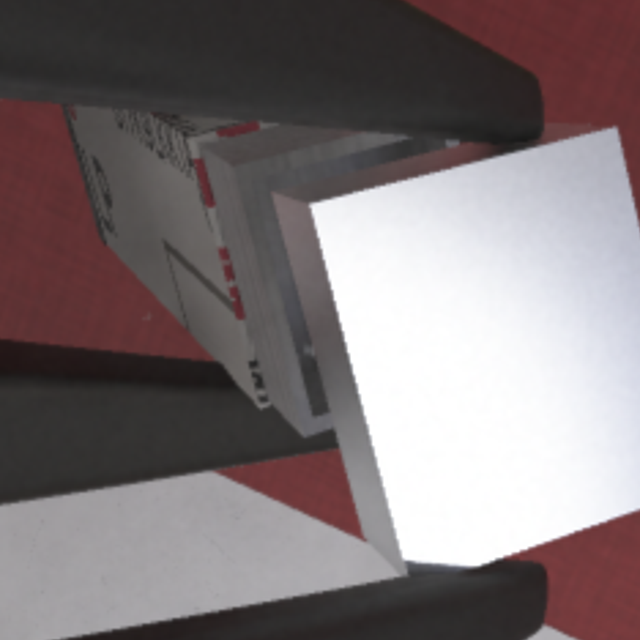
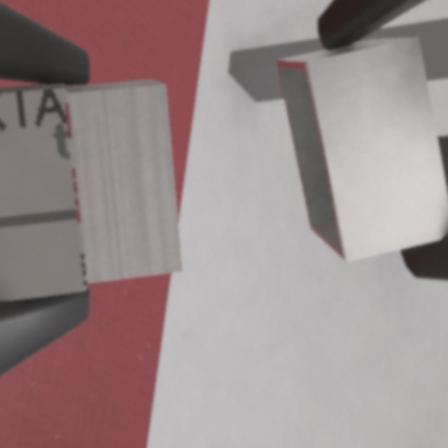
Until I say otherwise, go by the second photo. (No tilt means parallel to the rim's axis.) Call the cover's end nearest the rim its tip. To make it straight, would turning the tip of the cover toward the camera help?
Yes

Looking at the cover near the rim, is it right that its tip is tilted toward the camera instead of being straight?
No

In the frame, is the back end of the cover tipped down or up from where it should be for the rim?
up
